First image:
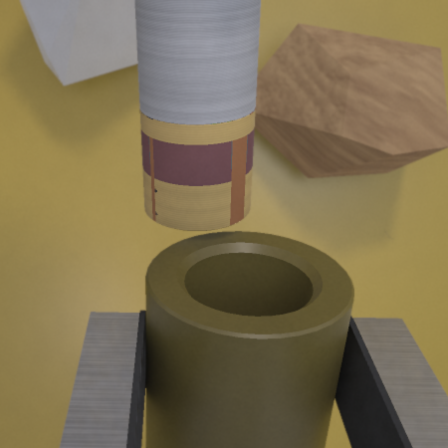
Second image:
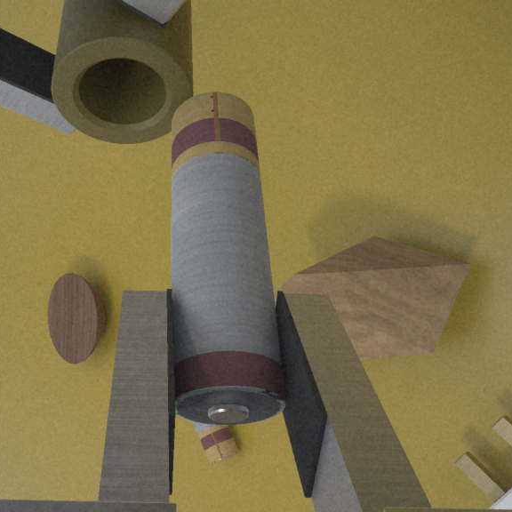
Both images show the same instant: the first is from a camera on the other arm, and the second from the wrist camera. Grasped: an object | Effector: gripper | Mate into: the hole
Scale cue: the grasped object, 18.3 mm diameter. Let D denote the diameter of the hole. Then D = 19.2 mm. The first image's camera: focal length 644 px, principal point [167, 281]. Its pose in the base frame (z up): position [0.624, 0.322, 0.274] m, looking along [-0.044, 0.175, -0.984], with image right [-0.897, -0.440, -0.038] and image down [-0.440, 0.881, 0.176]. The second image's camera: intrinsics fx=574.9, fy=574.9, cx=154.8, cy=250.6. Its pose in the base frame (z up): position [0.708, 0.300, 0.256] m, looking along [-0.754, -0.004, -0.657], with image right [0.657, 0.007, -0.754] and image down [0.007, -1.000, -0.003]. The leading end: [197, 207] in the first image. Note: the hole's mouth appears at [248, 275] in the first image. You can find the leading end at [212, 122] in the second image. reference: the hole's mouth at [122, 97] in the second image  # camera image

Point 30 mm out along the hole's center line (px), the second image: [114, 210]
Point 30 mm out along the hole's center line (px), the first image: [268, 69]
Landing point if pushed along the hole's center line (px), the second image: [212, 115]

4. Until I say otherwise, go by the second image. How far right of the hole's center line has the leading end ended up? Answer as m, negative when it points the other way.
0.0199

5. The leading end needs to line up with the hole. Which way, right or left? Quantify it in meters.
Left, 0.0199 m
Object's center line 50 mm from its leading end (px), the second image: [223, 324]

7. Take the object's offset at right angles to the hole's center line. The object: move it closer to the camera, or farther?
Closer

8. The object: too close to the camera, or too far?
Too far
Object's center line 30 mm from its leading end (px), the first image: [197, 24]

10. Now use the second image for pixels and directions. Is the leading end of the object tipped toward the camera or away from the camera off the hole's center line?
Away
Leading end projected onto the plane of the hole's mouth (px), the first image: [196, 219]
